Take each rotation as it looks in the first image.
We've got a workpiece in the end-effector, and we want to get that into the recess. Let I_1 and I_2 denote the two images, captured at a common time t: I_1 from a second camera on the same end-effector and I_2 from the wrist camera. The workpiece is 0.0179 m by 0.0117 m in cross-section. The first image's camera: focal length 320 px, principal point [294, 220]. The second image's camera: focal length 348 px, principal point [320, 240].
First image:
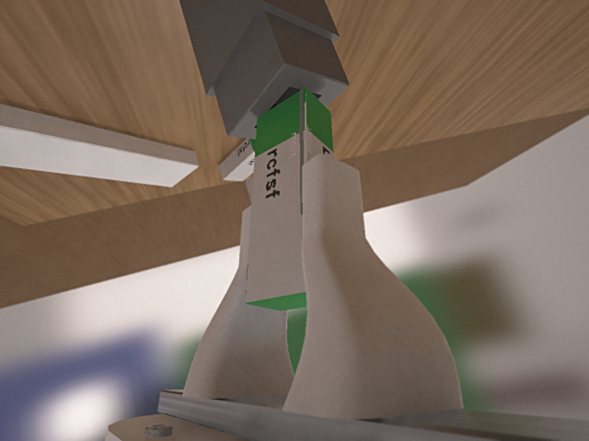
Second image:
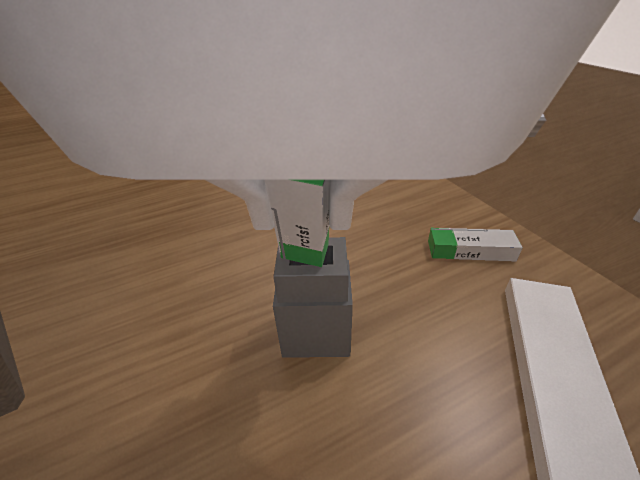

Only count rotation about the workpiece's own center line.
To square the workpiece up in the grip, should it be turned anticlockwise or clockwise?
Anticlockwise
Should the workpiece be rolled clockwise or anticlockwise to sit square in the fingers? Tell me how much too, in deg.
Anticlockwise, 14°
